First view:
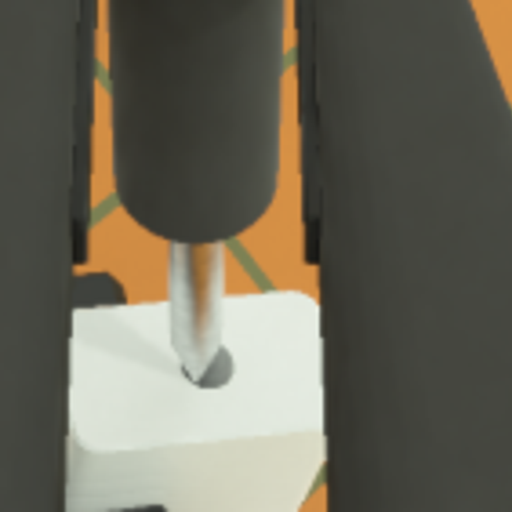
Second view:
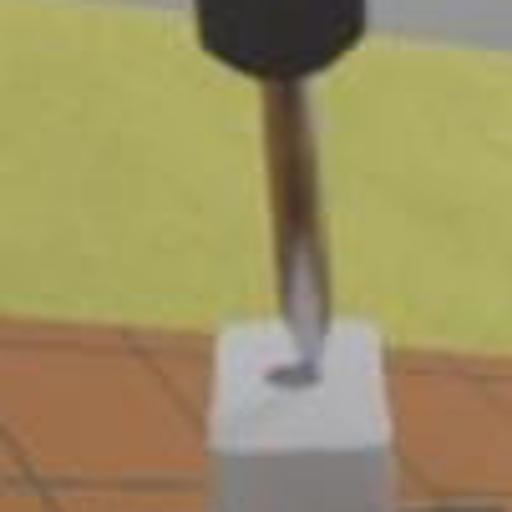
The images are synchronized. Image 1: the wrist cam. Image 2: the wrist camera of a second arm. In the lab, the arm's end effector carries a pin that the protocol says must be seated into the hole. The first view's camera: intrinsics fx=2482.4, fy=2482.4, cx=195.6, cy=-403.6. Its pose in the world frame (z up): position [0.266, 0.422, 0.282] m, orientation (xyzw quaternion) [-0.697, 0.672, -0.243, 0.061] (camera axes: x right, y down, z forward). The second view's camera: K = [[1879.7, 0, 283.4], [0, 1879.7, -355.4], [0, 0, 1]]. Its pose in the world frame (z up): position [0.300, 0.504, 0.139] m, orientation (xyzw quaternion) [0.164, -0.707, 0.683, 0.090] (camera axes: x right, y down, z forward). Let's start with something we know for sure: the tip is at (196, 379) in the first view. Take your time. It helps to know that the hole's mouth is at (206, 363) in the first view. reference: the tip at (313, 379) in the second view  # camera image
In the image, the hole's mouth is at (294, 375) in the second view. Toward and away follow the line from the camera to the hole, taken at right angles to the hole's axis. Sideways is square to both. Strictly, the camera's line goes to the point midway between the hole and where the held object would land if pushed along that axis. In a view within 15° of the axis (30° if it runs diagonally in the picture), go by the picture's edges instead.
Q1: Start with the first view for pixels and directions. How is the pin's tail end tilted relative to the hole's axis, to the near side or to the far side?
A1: near side
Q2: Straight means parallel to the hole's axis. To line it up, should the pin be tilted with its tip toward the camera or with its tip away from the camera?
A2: Tilt it 5° with its tip toward the camera.
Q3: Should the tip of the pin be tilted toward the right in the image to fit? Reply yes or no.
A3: no
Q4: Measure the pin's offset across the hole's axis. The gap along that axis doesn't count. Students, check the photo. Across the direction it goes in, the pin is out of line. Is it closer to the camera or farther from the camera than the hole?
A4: Closer
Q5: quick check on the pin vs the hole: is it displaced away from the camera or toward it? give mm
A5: toward the camera, 1.9 mm
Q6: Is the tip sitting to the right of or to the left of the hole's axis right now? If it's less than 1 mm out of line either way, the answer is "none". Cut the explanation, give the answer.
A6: none
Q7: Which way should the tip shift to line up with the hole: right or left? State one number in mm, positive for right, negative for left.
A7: 0.3
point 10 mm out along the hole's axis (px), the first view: (236, 296)
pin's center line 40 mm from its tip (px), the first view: (196, 70)
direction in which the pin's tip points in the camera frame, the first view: [0.00, 0.74, 0.67]
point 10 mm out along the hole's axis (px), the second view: (290, 241)
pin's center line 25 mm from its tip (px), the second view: (286, 67)
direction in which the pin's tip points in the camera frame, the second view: [0.08, 0.97, 0.24]
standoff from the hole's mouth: 0.2 mm
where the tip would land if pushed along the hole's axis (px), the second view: (313, 382)
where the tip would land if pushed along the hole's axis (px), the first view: (195, 380)
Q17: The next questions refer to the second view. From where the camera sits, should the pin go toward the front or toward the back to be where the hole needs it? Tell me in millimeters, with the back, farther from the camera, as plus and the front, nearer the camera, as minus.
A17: +1.3 mm
